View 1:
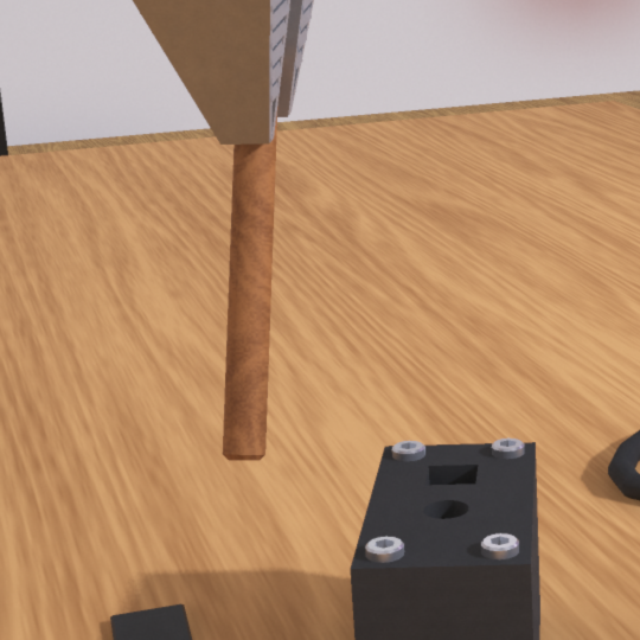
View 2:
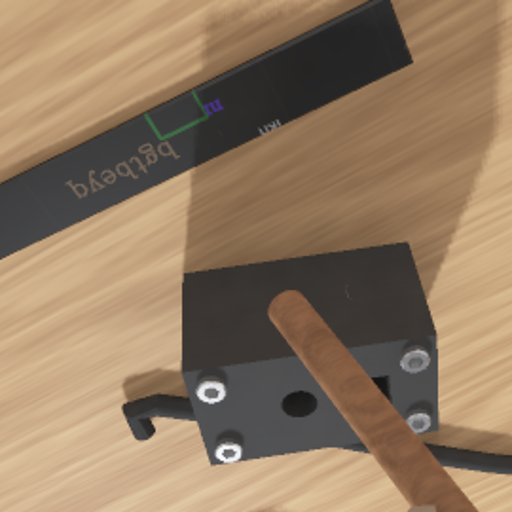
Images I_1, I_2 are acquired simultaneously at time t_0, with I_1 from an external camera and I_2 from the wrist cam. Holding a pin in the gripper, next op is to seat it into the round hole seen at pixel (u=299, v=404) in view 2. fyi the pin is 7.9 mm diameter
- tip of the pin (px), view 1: (243, 460)
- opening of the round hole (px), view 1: (446, 509)
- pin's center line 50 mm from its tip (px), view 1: (253, 193)
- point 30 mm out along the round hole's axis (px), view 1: (438, 357)
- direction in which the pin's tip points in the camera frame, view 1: [-0.02, 1.00, -0.08]
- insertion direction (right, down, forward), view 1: [0.02, 0.96, 0.28]
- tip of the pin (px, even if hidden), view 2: (284, 304)
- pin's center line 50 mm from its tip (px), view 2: (417, 474)
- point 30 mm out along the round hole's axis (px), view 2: (311, 501)
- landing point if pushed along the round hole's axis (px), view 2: (280, 273)
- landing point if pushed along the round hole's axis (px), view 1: (248, 512)
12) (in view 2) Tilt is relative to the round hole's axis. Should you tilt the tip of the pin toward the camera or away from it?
away
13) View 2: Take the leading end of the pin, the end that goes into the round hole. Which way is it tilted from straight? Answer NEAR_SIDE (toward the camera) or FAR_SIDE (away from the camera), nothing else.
NEAR_SIDE
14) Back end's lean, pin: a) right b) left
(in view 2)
a
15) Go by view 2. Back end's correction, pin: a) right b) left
b
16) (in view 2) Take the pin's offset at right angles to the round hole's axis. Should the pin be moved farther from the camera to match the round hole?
Yes
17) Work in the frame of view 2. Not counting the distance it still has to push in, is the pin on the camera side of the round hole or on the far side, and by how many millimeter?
On the camera side, 37 mm.
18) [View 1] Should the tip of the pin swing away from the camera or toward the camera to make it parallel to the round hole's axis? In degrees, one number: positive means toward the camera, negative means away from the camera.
-20
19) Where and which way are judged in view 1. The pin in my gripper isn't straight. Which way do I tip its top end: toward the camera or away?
Toward the camera.
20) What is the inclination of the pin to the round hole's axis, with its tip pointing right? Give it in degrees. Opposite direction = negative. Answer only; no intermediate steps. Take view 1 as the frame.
-6
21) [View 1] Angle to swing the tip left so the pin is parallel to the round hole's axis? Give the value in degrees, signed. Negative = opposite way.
-6
